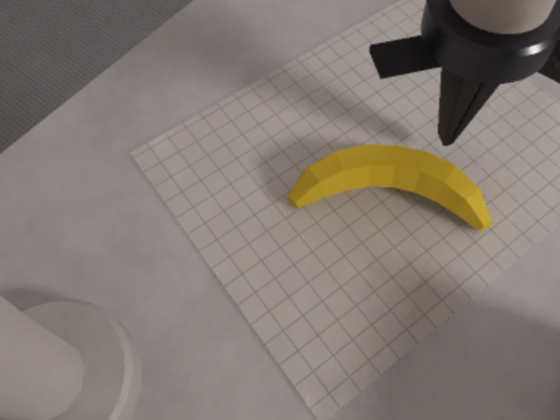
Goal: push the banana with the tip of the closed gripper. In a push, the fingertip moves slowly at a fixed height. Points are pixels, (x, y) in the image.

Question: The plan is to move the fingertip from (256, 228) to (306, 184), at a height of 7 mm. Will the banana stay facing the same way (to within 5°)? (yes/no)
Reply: no
